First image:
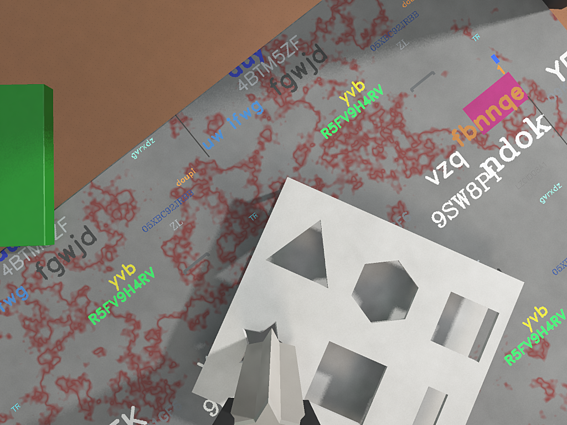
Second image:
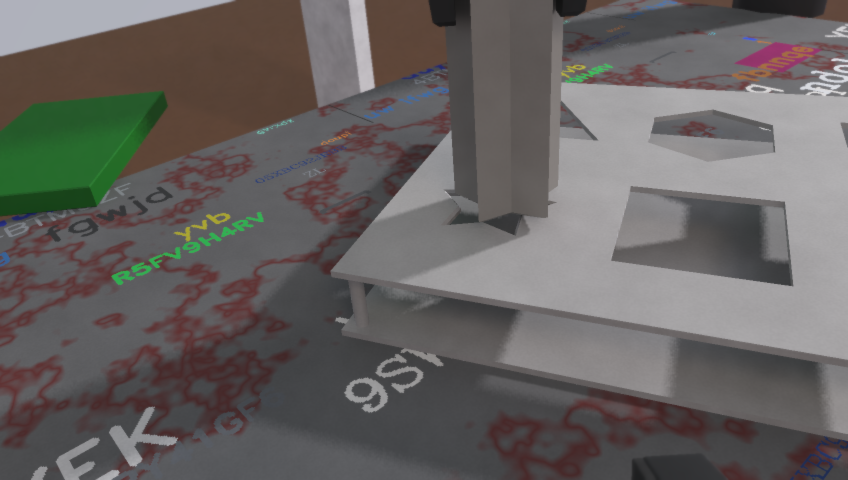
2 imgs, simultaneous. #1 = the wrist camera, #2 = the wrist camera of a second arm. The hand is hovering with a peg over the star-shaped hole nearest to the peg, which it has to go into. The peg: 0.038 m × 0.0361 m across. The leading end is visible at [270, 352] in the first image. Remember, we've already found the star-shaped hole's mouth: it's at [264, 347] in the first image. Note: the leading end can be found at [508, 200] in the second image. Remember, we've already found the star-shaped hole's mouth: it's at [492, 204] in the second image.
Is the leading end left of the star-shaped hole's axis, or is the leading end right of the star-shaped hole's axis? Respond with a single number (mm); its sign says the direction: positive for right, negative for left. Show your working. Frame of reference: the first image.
Leading end at [270, 352], star-shaped hole at [264, 347]
Gap along the axis ≈ 2.7 mm
Pushed straight in, it lands at [270, 351]
Its miss has a component of 6.8 px right
Scale that way ≈ 1.25 px/mm
Offset = 6.8 / 1.25 = 5.4 mm
So: 5.4
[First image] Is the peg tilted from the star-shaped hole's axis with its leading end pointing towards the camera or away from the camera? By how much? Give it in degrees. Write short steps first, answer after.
Leading end at [270, 352]
50 mm back along its center line: [269, 388]
If it were straight, that would be at [269, 388]
The difference has a component of 0.0 px towards the camera
At about 1.63 px/mm, that's 0.0 / 1.63 = 0.0 mm
Its rear end leans asin(0.0 / 50) = 0° that way
So: 0 degrees
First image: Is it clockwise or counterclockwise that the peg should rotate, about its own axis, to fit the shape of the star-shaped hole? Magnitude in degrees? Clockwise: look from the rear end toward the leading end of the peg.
22 degrees clockwise
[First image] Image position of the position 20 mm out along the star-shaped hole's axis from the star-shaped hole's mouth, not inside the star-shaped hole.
[263, 359]
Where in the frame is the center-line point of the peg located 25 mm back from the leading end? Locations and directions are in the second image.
[507, 136]
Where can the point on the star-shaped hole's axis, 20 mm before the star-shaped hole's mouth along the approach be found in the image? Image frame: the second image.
[491, 155]
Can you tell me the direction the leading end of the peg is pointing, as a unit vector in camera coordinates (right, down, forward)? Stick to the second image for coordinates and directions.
[0.08, 0.85, 0.53]
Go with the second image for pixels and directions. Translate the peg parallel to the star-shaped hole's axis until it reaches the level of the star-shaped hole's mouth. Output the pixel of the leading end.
[508, 206]
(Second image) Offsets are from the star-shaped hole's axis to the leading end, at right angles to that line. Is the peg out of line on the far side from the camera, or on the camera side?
On the camera side, 1.9 mm.
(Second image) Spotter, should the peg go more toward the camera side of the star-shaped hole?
No
